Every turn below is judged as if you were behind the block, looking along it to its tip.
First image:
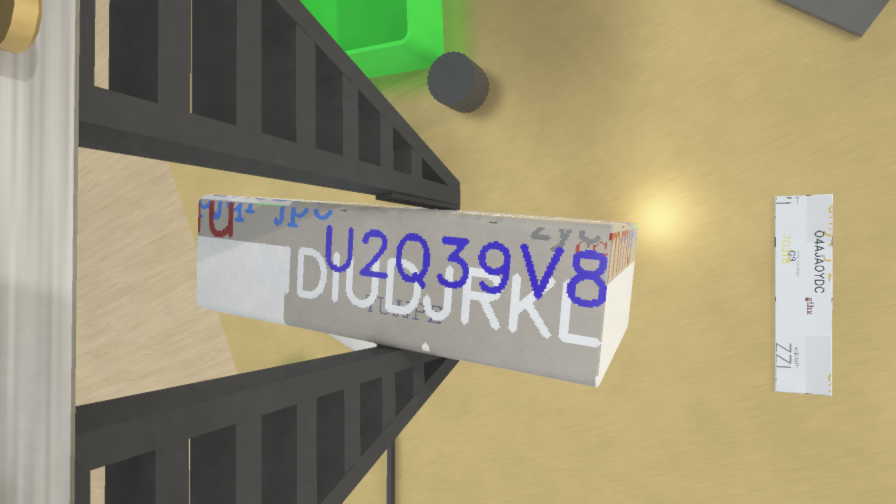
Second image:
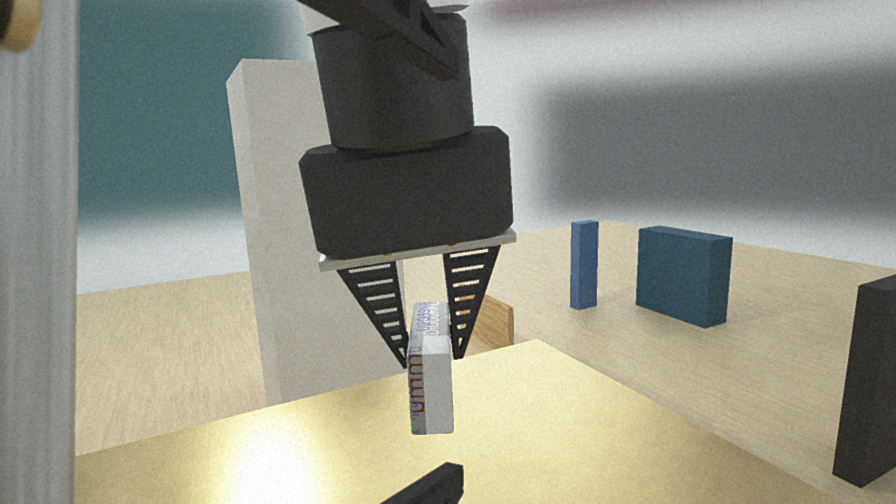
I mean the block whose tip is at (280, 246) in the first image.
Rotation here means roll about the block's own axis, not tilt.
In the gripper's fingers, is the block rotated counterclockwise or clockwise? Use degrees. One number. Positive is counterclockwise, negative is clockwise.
4.7

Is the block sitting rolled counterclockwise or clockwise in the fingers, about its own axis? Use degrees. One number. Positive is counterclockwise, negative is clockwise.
4.7
